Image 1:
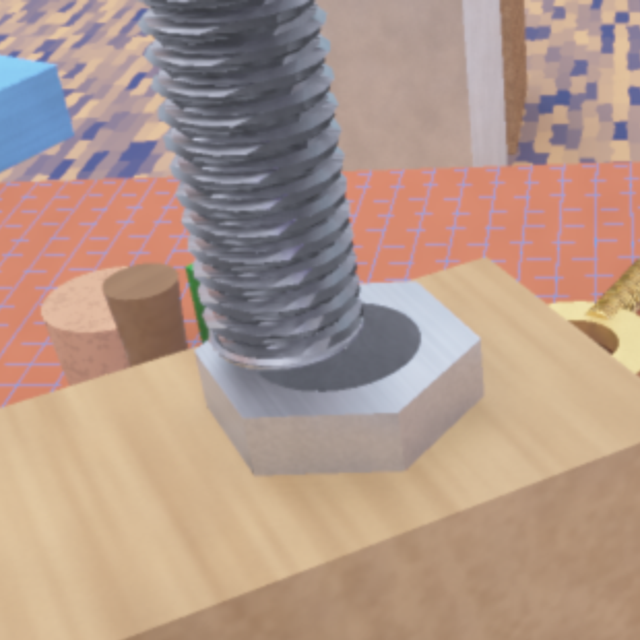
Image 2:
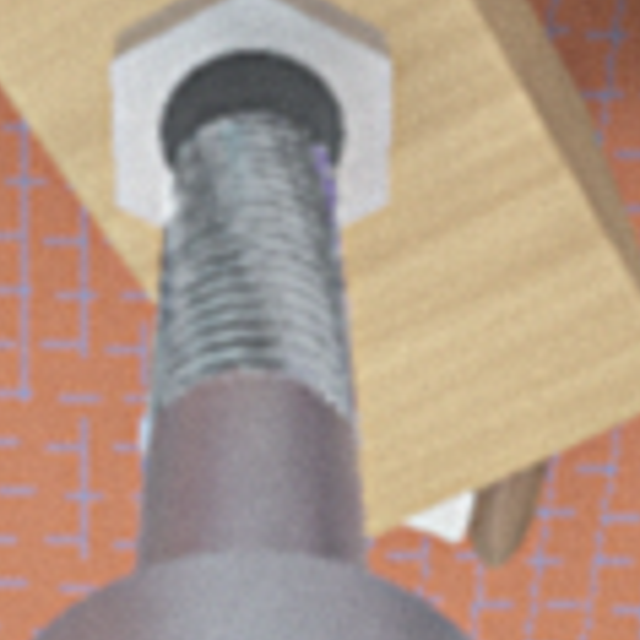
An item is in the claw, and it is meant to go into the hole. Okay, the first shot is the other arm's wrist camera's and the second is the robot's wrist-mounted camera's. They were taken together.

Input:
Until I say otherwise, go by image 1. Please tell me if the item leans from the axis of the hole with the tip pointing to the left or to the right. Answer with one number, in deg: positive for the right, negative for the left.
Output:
0
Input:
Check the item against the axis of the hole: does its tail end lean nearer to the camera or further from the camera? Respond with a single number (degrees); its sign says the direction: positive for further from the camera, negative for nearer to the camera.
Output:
0
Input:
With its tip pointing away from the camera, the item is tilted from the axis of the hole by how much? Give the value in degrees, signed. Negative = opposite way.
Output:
0
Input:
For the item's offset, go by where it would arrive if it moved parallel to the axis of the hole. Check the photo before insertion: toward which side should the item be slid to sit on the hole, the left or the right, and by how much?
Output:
The right, 6 mm
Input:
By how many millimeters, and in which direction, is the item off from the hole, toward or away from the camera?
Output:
1 mm away from the camera
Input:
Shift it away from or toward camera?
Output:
Toward
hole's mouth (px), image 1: [335, 344]
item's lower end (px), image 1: [287, 331]
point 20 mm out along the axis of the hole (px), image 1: [313, 195]
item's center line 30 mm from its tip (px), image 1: [246, 95]
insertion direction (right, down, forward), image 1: [0.08, 0.79, 0.61]
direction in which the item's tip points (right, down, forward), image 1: [0.08, 0.79, 0.61]
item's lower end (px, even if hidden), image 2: [252, 188]
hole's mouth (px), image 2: [251, 134]
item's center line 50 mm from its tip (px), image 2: [251, 447]
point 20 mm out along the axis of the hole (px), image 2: [251, 219]
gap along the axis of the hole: 2 mm
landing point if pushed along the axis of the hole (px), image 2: [252, 179]
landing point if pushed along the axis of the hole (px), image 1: [290, 346]
